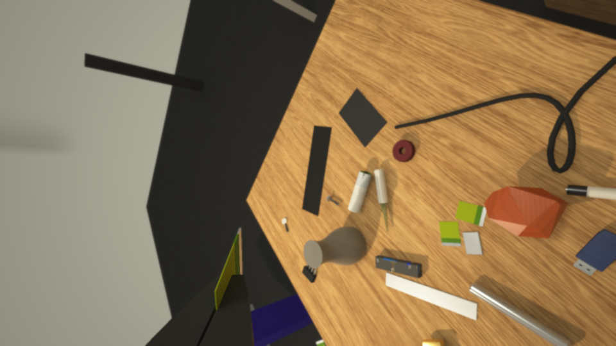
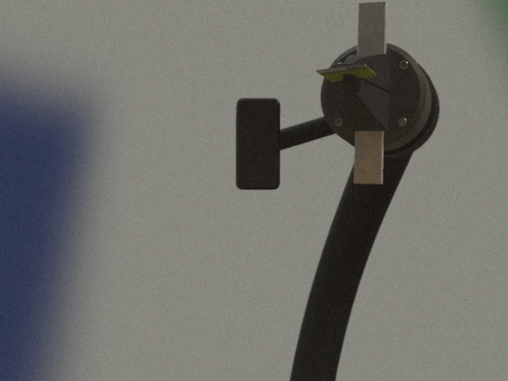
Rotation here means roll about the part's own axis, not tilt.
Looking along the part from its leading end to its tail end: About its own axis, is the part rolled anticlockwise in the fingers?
yes
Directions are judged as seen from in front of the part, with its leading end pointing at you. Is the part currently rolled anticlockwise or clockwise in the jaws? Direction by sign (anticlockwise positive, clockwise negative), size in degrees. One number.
6
